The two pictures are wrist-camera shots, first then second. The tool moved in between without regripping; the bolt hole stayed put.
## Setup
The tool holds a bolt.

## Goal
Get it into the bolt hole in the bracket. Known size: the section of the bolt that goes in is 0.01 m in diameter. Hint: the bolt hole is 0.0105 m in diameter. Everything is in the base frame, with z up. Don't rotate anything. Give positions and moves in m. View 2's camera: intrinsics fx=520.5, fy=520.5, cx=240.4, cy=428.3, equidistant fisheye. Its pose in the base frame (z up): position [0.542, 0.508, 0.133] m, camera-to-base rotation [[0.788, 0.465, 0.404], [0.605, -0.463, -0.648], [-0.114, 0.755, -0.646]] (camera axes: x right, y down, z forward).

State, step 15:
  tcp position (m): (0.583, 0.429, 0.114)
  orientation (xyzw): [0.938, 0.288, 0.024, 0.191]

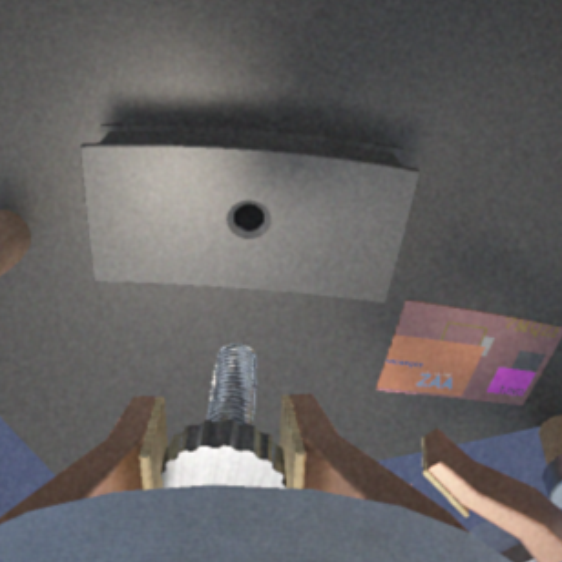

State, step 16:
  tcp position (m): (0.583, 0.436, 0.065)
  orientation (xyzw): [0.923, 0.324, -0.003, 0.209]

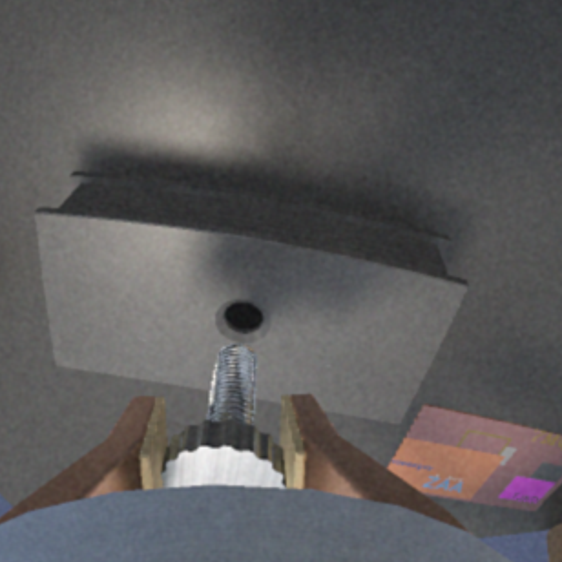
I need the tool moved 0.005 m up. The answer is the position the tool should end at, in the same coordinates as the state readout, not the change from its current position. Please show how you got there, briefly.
Now at (0.583, 0.436, 0.065)
Move by (0.000, 0.000, 0.005)
x: 0.583 + 0.000 = 0.583
y: 0.436 + 0.000 = 0.436
z: 0.065 + 0.005 = 0.070
Answer: (0.583, 0.436, 0.070)
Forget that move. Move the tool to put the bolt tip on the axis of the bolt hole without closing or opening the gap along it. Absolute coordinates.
(0.582, 0.437, 0.065)
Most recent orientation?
[0.923, 0.324, -0.003, 0.209]
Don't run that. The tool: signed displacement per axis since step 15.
(0.000, 0.007, -0.049)
